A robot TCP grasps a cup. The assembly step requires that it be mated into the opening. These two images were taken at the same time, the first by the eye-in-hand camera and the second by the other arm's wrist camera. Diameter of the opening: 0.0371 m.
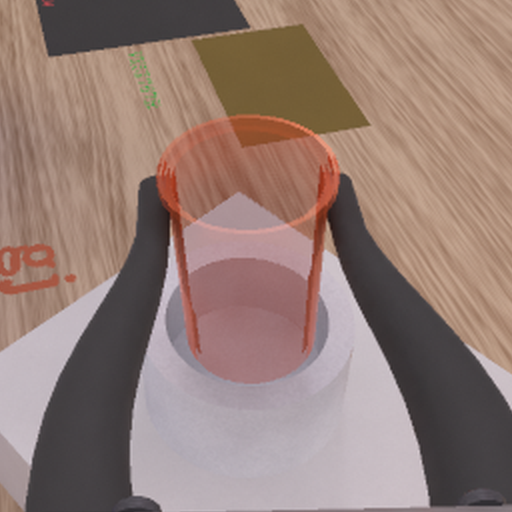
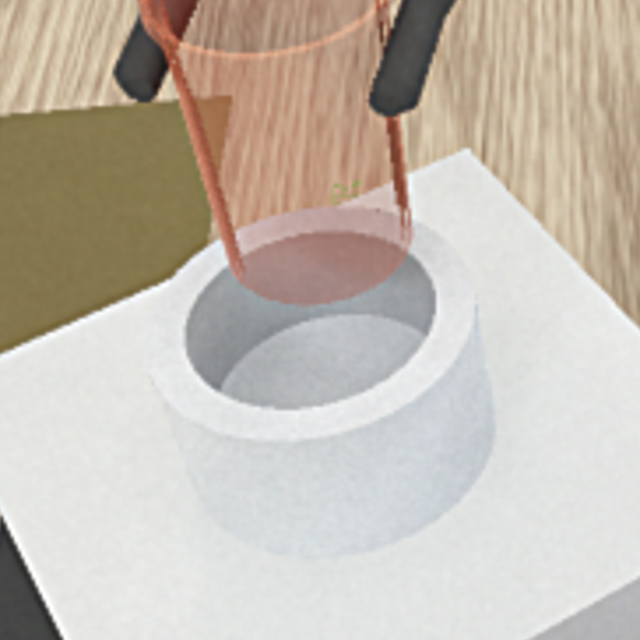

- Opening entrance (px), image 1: [246, 317]
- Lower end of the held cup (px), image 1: [250, 329]
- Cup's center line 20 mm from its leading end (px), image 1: [249, 265]
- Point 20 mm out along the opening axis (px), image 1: [249, 255]
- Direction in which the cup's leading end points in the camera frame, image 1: [0.06, 0.77, 0.63]
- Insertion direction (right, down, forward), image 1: [0.01, 0.77, 0.64]
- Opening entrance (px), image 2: [310, 315]
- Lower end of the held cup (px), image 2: [320, 239]
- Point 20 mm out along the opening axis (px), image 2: [282, 212]
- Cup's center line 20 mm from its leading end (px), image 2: [298, 133]
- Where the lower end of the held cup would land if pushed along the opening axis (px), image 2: [328, 273]
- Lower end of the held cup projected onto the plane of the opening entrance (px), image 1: [249, 349]

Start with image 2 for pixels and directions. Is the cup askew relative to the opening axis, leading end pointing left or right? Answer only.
Left

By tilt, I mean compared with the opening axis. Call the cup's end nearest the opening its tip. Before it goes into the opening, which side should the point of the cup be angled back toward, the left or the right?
It should be angled back toward the right.

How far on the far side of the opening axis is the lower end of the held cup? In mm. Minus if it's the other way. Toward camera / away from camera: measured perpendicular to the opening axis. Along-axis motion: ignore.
8.1

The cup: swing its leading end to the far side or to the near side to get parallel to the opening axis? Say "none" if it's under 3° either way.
none
